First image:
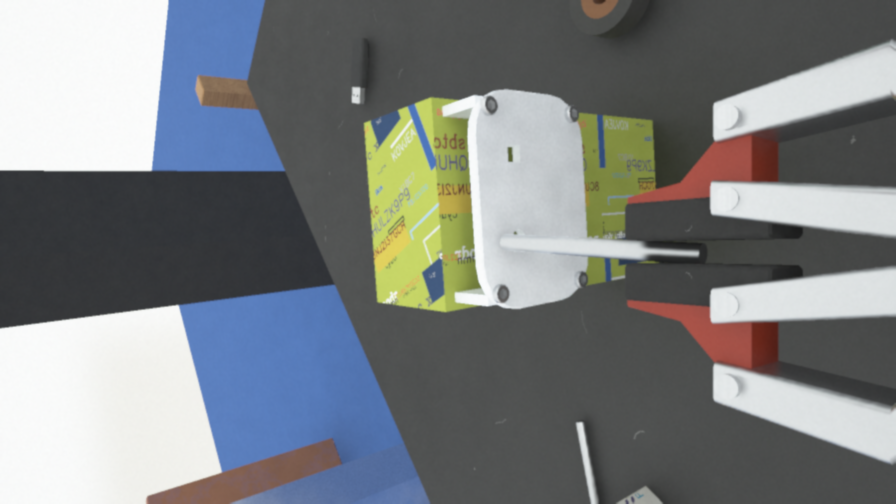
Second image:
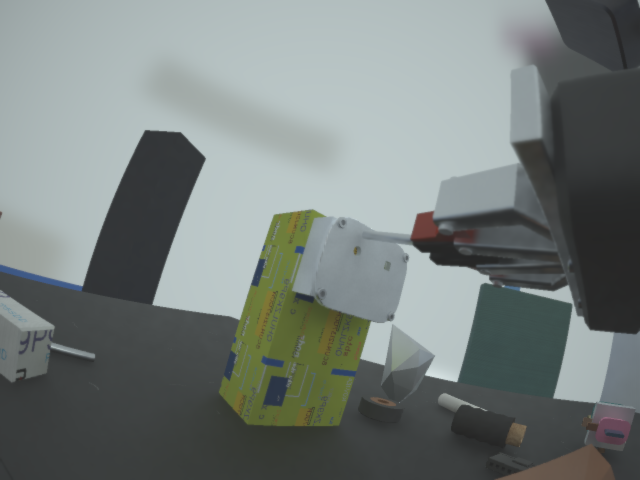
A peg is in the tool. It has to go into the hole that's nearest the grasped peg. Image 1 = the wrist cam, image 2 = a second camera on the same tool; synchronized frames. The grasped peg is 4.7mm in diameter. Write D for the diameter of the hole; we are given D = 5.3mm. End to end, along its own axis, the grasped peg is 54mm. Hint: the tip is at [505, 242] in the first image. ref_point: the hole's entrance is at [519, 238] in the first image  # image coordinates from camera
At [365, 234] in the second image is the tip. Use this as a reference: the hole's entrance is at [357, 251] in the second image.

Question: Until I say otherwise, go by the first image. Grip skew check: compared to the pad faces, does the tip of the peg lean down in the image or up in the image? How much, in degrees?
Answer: Up, 3°

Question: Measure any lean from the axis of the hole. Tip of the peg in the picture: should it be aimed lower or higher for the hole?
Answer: lower

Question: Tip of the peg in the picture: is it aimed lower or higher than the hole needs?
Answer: higher

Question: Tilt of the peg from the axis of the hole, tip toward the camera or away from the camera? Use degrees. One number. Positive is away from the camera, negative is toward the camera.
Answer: -7

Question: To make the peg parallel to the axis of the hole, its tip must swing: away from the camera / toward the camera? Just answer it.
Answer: Away

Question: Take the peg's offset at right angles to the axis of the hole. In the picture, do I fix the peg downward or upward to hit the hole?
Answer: Fix it upward in the picture.

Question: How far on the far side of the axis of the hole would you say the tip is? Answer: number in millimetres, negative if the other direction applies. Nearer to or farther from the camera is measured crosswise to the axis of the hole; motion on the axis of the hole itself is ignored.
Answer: -8.5

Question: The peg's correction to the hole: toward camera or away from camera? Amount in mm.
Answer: Away from camera, 8.5 mm.

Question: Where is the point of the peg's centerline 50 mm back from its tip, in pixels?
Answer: [684, 253]

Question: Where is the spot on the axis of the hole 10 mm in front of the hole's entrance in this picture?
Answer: [544, 237]

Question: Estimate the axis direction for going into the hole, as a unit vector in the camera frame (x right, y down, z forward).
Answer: [-0.61, 0.00, 0.80]

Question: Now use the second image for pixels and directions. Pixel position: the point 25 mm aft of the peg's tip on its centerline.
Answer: [401, 238]

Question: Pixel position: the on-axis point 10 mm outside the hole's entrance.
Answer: [371, 251]

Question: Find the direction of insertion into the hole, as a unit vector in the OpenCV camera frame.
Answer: [-0.61, 0.00, 0.80]

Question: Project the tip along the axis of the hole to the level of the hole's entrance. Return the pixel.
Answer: [361, 234]

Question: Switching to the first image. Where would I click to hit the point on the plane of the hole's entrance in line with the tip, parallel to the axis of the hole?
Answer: [497, 242]
